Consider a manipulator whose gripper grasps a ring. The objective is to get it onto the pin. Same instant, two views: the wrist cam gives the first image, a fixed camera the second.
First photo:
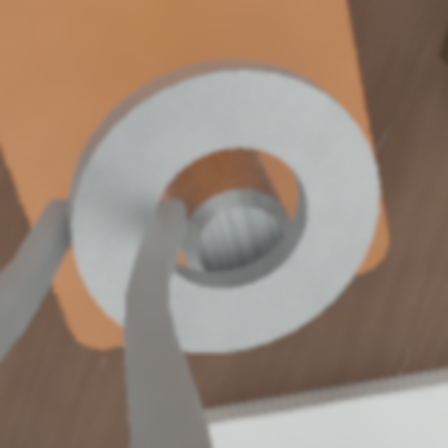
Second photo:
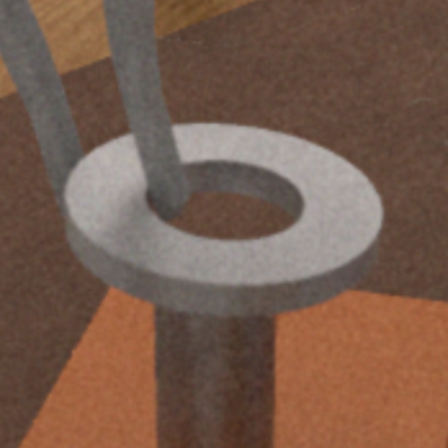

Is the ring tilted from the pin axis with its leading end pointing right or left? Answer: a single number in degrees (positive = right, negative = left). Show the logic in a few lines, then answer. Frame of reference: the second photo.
Leading end at (223, 231)
10 mm back along its center line: (227, 170)
If it were straight, that would be at (223, 169)
The difference has a component of 4.6 px right
At about 7.13 px/mm, that's 4.6 / 7.13 = 0.6 mm
Its tail end leans asin(0.6 / 10) = 3° that way, so its leading end points left
Answer: -3

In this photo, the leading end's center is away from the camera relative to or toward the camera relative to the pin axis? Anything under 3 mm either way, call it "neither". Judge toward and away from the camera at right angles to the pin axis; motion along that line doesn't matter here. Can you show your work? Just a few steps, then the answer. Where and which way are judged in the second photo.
The second photo: leading end at (223, 231), pin at (215, 272)
The first photo: leading end at (223, 204), pin at (240, 246)
Let g be the gap along the axis, d the offset away from the second photo's camera, and s the offset to the right in the second photo
s ≈ 1.2 mm
In the second photo it looks 5.9 mm out along the axis: 0.86 g + 0.51 d = 5.9
In the first photo it looks -6.7 mm out along the axis: 0.5 g - 0.86 d - 0.12 s = -6.7
Solving: g = 1.7 mm, d = 8.6 mm
Answer: Away

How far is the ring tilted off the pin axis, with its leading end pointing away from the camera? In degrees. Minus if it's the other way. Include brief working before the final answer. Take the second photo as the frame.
If it were straight, the ring would be seen about 61° from end-on
It's seen about 59° from end-on
Its tail end leans 61 - 59 = 2° toward the camera, so its leading end points away from the camera
Answer: 2
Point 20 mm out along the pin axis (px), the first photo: (267, 313)
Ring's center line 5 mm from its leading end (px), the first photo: (232, 219)
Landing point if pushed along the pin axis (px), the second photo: (223, 241)
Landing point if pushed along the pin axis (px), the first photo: (221, 199)

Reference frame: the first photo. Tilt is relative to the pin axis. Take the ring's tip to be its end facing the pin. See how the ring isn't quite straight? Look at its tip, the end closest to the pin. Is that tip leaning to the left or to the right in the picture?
Left

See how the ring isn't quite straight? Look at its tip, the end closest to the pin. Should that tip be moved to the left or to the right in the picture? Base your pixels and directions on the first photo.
Right

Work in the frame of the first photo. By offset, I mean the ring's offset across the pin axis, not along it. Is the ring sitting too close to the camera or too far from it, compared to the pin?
Too close

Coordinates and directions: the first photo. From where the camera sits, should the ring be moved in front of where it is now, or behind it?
behind
